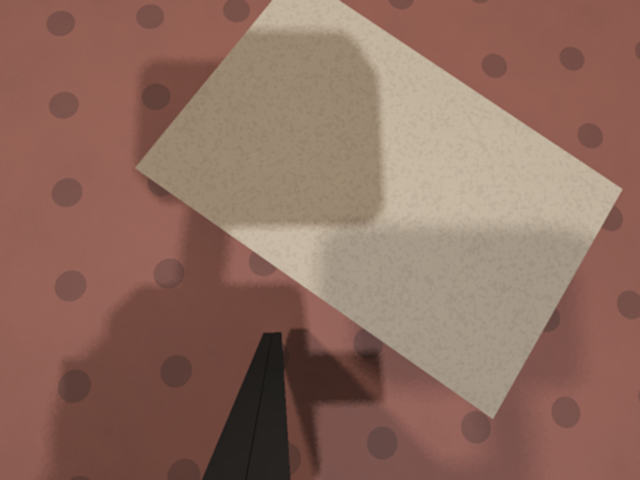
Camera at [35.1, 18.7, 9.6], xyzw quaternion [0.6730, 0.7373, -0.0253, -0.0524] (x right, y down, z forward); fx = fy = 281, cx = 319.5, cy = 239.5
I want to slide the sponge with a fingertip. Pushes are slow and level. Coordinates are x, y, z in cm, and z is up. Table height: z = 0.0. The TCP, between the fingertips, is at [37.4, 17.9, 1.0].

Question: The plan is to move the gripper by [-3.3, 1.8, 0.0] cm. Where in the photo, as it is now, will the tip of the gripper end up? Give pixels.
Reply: [344, 240]

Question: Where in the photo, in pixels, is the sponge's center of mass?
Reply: [373, 194]

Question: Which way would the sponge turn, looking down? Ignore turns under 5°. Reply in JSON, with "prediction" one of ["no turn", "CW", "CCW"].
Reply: {"prediction": "no turn"}

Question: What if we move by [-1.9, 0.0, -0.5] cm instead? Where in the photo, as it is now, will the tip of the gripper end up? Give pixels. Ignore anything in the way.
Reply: [282, 281]

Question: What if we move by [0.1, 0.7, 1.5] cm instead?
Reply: [295, 366]

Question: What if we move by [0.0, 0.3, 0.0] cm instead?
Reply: [285, 345]
